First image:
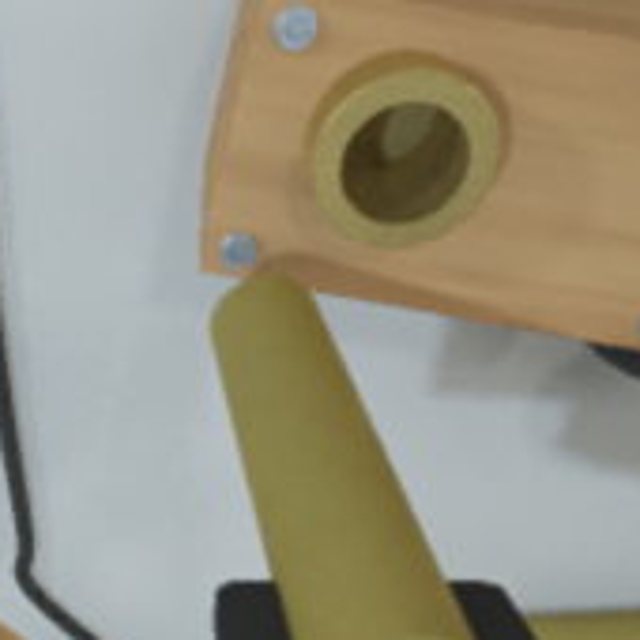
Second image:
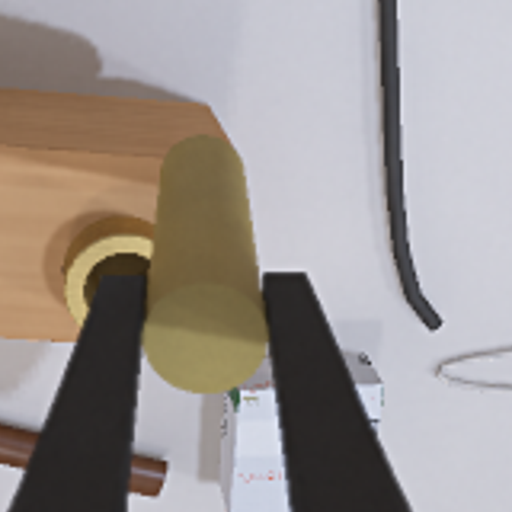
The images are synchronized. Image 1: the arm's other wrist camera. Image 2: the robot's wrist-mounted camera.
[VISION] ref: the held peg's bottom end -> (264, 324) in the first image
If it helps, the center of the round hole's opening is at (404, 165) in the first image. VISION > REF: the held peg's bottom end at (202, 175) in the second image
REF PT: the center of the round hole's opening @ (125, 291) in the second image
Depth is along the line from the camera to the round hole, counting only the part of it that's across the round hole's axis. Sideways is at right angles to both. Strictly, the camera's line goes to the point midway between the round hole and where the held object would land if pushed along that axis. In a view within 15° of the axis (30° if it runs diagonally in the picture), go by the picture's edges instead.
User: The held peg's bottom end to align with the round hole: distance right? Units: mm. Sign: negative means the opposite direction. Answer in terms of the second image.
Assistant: -22.1
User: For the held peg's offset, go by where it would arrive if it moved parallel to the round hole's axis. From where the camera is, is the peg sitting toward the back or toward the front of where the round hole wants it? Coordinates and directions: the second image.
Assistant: front
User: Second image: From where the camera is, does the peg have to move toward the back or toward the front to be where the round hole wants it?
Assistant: back
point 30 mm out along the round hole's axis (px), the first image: (443, 253)
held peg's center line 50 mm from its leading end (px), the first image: (337, 532)
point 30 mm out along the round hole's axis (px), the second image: (136, 355)
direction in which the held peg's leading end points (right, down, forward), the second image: [-0.01, -0.21, 0.98]
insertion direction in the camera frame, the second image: [-0.14, -0.21, 0.97]
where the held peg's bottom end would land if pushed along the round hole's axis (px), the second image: (201, 172)
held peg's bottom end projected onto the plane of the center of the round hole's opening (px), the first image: (263, 318)
